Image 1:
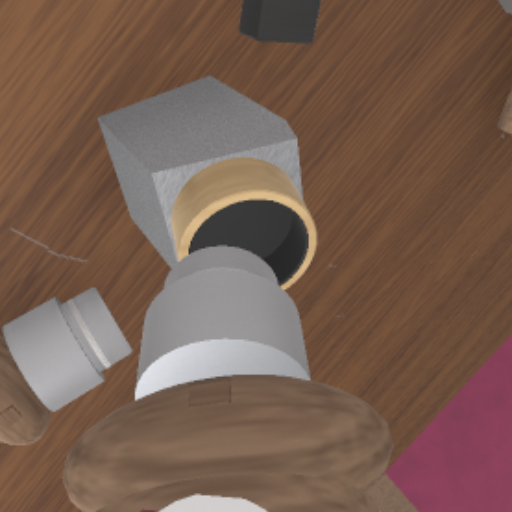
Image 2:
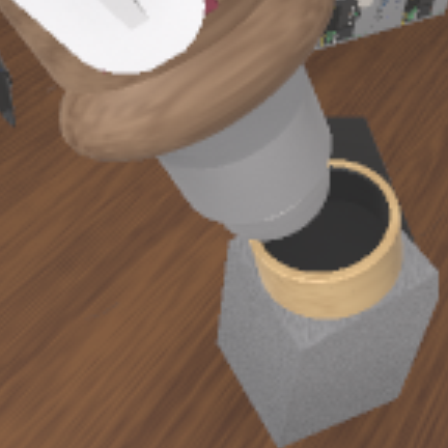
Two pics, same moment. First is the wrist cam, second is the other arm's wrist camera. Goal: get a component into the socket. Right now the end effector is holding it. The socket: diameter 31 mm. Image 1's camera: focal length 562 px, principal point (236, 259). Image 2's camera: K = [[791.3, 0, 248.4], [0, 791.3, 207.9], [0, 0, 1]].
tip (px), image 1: (221, 289)
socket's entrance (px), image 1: (249, 252)
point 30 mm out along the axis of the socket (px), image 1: (278, 334)
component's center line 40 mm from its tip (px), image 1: (225, 435)
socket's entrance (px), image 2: (322, 216)
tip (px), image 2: (273, 192)
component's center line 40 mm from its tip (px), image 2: (207, 71)
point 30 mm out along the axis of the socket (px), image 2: (306, 130)
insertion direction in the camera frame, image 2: [0.18, 0.61, 0.77]
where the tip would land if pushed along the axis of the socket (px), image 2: (282, 228)
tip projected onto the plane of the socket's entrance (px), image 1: (211, 254)
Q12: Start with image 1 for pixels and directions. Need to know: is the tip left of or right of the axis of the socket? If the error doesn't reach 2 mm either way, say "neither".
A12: left
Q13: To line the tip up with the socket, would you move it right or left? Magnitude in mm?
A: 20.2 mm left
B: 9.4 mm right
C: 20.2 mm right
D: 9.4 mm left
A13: B
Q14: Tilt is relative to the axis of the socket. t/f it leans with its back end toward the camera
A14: true
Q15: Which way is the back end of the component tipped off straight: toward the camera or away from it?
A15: The back end is tipped toward the camera.
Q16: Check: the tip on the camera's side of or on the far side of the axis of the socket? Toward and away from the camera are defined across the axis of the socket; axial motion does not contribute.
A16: camera's side
